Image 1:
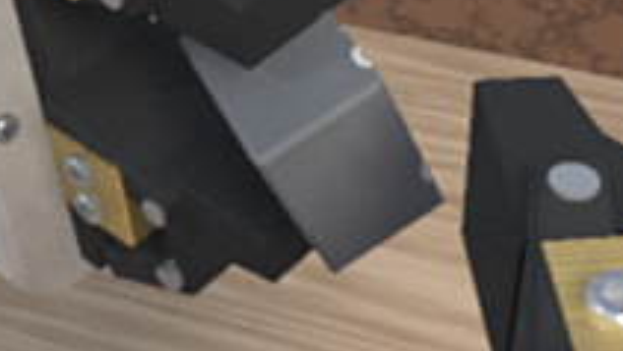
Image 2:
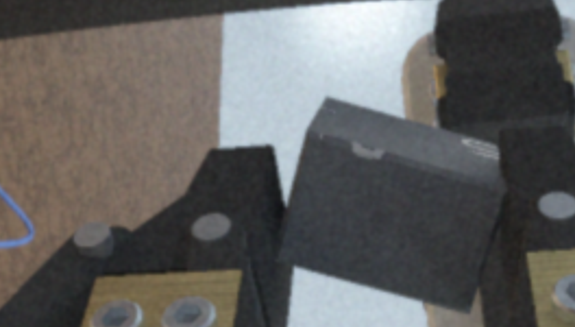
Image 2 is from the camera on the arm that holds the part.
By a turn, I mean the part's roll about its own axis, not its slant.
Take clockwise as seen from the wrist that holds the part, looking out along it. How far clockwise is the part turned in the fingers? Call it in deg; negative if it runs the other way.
20

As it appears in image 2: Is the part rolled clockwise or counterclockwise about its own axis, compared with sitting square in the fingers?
Clockwise

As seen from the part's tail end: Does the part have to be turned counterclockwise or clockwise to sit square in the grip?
Counterclockwise

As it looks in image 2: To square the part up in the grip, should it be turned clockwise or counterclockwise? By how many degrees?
20° counterclockwise
